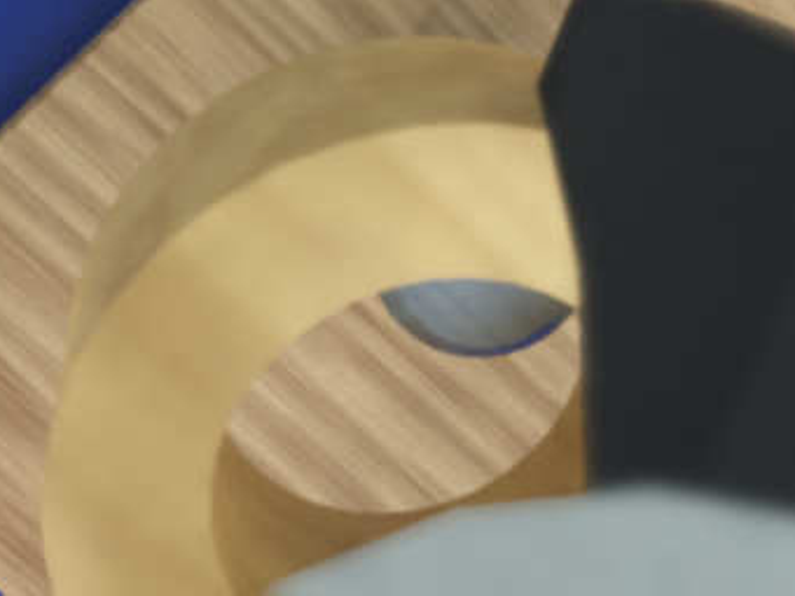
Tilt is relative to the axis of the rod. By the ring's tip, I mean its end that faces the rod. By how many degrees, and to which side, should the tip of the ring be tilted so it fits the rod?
5.4° to the right

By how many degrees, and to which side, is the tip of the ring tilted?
5.4° to the left

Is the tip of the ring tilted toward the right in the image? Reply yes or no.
no

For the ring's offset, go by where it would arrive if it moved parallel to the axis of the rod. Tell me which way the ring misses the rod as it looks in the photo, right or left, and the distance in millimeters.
Left, 7 millimeters

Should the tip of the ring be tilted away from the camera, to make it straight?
Yes

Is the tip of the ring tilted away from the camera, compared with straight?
No

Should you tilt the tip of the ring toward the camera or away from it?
away

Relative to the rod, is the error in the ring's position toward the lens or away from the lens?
Away from the lens

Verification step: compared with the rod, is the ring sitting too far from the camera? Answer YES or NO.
YES

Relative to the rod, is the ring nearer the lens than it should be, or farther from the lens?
Farther
